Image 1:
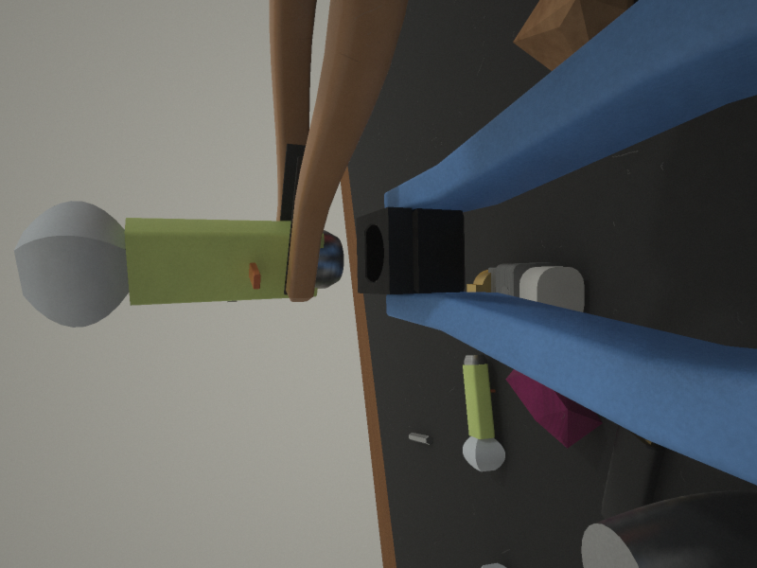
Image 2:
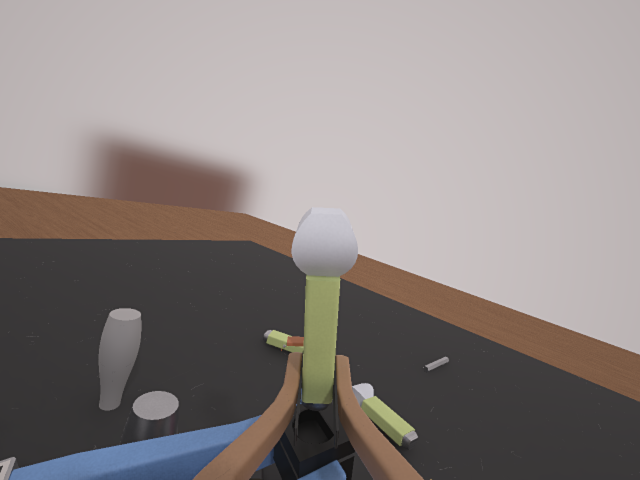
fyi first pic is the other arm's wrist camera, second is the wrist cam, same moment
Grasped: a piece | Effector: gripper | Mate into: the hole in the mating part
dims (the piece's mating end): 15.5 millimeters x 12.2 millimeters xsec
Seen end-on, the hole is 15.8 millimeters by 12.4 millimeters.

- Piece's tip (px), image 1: (335, 259)
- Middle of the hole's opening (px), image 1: (371, 253)
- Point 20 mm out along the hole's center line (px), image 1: (300, 253)
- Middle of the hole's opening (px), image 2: (314, 424)
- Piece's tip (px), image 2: (316, 397)
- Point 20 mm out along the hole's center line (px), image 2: (318, 378)
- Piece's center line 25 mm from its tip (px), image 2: (319, 337)
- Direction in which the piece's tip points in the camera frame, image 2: [-0.05, 0.96, 0.27]
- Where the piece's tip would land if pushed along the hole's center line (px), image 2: (314, 420)
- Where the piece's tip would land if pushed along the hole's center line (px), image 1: (370, 259)
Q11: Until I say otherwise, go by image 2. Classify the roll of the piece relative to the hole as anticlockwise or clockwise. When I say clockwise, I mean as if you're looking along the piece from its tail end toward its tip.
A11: Clockwise
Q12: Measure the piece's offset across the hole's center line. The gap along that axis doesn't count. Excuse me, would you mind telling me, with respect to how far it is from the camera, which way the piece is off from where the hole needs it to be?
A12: Too far from the camera
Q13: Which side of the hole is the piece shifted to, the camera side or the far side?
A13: The far side, 1.8 mm.
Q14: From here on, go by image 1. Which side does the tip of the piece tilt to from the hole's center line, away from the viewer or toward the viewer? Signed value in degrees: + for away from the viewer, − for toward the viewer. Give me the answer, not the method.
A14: 1
